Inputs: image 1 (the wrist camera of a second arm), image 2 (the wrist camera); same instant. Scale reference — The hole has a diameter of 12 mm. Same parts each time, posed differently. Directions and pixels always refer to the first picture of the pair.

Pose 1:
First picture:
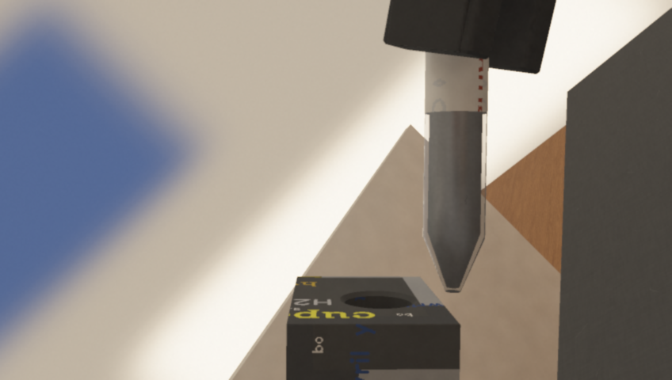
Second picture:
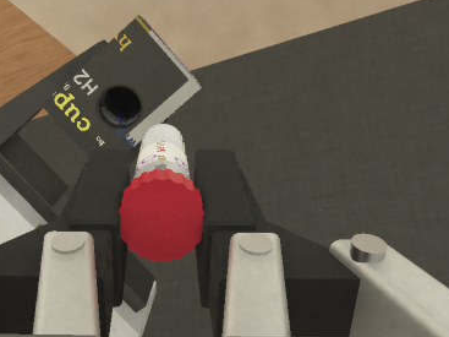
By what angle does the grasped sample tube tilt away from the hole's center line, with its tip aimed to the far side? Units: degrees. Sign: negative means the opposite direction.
0

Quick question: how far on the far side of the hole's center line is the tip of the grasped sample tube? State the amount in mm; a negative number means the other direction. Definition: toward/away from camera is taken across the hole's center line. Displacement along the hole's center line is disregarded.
5.8
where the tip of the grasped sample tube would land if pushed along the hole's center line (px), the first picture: (452, 294)
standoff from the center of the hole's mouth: 0.6 mm

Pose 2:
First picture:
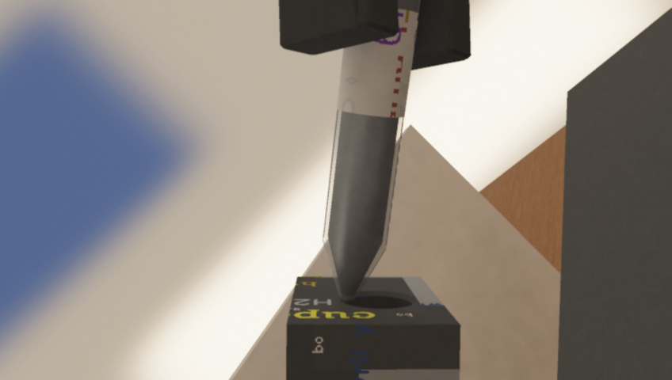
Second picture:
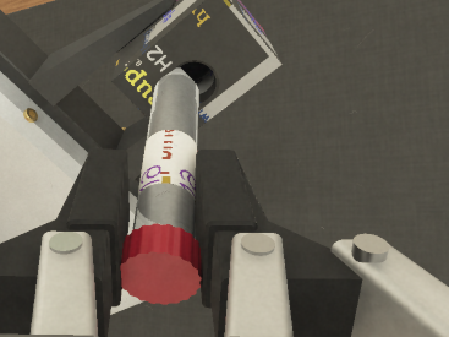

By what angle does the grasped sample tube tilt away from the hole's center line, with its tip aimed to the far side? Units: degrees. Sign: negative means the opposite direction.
9

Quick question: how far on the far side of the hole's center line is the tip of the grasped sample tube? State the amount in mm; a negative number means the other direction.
-1.1
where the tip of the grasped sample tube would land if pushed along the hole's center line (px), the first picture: (347, 300)
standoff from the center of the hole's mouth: 0.4 mm
